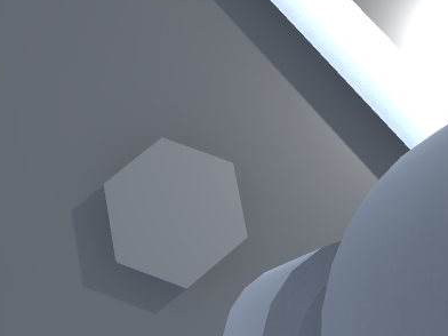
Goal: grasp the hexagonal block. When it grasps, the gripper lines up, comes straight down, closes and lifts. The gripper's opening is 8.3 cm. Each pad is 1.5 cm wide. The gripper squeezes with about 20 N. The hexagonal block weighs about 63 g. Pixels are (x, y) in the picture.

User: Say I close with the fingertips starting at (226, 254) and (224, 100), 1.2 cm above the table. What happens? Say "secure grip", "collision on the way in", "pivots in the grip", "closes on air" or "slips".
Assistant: collision on the way in
